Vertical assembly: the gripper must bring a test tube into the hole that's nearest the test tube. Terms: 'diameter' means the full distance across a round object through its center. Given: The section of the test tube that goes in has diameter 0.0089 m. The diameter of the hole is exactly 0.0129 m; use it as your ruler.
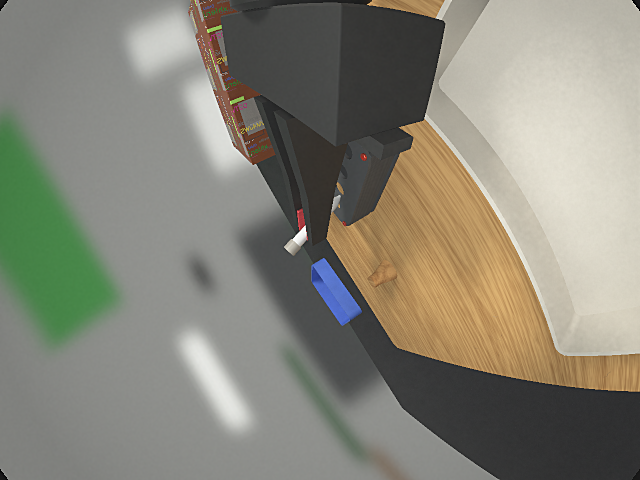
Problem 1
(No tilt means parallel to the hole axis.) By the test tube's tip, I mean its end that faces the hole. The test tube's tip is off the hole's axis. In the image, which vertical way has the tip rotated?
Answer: Up
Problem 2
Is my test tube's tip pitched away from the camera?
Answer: No.
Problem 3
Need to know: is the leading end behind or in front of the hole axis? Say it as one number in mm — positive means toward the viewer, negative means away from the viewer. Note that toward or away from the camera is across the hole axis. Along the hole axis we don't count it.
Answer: -1.3
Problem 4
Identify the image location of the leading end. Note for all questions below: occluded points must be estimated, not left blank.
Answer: [340, 196]
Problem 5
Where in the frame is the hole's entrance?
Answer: [338, 188]
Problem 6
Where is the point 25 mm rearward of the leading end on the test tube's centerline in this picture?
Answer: [319, 217]
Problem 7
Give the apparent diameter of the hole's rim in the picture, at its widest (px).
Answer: 16
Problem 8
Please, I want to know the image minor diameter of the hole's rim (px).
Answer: 7
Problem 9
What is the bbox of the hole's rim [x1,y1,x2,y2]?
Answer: [334, 181, 343, 195]
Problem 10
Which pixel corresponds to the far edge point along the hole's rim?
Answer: [336, 190]
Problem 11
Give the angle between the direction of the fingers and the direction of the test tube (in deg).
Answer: 111
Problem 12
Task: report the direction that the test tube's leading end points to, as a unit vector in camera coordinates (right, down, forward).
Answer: [0.67, -0.73, 0.08]
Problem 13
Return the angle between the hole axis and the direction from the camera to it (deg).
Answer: 65
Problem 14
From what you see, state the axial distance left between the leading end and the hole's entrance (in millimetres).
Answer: 1.4
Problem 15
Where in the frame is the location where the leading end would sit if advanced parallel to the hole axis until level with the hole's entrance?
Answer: [341, 195]
